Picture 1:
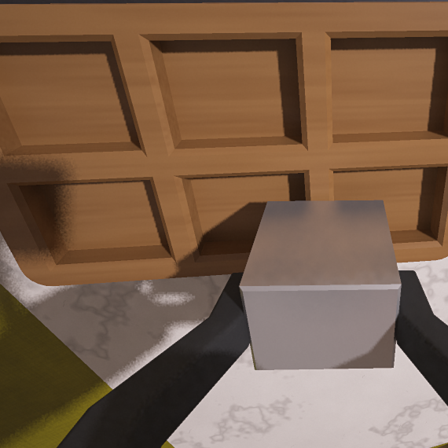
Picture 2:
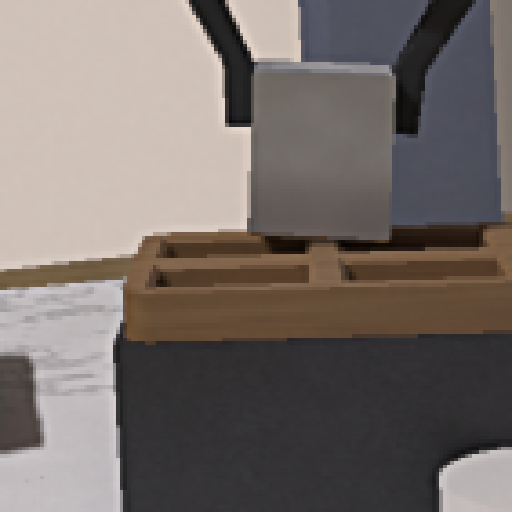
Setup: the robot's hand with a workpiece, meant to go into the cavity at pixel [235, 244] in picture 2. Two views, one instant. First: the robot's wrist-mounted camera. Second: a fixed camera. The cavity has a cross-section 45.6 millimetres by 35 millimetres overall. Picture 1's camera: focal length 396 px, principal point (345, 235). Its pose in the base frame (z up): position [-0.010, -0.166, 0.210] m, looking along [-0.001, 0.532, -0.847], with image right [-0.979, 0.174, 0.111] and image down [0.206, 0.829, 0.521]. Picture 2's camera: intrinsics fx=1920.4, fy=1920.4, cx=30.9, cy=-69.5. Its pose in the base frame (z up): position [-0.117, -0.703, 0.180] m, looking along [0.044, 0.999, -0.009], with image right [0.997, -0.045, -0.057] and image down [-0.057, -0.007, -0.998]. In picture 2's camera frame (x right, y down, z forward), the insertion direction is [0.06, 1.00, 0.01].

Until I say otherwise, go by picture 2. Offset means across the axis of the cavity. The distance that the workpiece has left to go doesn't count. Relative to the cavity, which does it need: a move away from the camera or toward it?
toward
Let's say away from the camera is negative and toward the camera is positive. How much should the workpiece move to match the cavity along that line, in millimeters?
+9.1 mm
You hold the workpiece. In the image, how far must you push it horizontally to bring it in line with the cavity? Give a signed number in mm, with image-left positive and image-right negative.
+26.5 mm
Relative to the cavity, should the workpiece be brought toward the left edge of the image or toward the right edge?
It should be brought toward the left edge.
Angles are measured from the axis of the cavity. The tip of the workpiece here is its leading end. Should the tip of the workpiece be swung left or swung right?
It should be swung right.
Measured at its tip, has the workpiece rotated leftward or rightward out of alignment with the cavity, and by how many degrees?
Leftward, 5°
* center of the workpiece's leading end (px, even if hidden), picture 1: (326, 236)
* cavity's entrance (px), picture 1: (389, 210)
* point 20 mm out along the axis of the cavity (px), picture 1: (400, 236)
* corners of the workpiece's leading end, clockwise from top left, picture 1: (270, 202), (380, 201), (376, 267), (278, 269)
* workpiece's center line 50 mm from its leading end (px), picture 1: (322, 323)
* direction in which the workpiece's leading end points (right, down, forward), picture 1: [-0.02, -0.53, 0.85]
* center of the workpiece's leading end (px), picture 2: (316, 230)
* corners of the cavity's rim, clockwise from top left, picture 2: (168, 237), (305, 233), (307, 252), (162, 257)
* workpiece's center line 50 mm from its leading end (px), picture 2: (322, 78)
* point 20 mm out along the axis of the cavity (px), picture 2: (232, 183)
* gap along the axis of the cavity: 2.2 mm
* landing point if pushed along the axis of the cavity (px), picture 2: (317, 237)
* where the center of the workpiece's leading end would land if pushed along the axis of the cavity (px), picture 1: (326, 234)
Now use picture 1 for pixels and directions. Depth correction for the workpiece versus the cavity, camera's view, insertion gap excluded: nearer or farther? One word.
nearer
